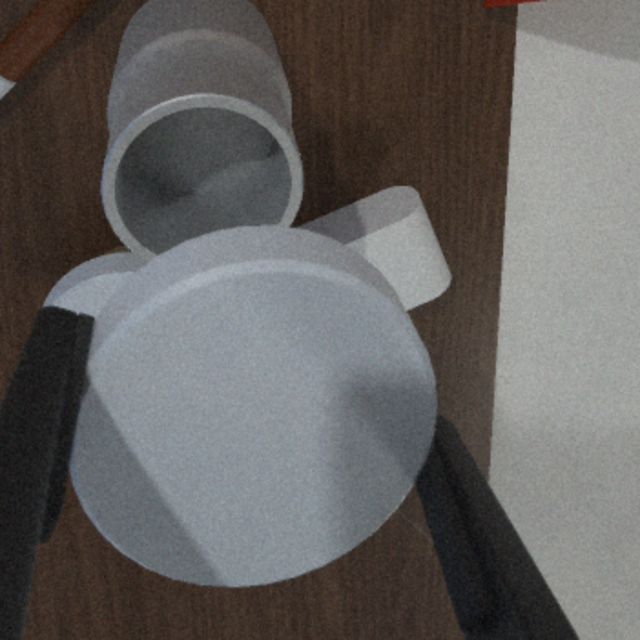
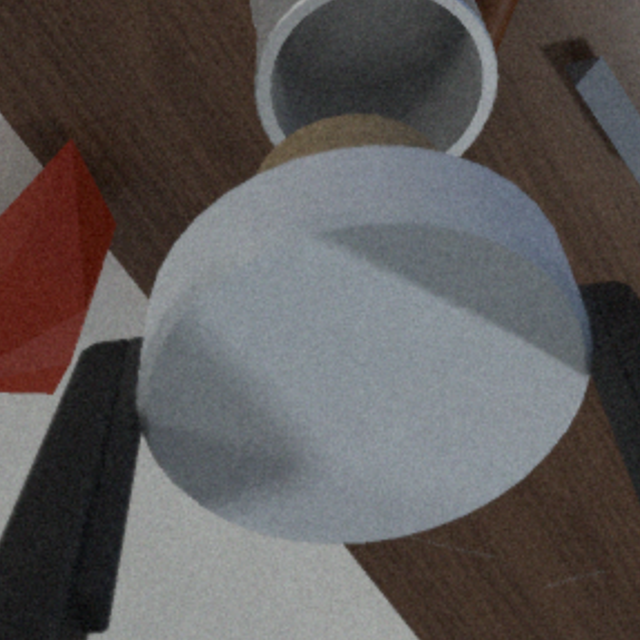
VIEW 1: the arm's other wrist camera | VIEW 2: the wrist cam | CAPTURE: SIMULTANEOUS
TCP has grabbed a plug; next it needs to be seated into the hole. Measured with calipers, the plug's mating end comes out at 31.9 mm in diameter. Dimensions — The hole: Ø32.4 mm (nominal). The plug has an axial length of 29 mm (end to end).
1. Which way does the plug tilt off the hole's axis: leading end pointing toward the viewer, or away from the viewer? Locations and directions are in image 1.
away

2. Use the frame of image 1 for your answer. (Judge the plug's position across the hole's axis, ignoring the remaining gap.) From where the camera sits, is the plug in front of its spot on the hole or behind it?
behind

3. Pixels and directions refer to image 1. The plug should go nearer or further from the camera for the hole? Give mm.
Nearer, 4.1 mm.
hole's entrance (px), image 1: (204, 188)
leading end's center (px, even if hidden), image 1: (238, 304)
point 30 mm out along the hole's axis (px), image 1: (208, 286)
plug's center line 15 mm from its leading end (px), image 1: (248, 364)
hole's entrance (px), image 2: (378, 86)
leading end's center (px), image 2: (351, 197)
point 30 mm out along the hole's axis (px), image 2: (398, 206)
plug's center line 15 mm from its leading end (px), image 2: (361, 289)
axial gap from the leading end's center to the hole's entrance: 29.7 mm
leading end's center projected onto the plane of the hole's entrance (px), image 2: (340, 79)
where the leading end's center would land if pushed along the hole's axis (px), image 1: (228, 205)

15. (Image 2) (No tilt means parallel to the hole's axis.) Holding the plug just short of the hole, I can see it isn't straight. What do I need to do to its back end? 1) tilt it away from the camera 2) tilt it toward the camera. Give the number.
2

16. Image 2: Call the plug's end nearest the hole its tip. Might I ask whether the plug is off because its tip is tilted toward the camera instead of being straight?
Yes
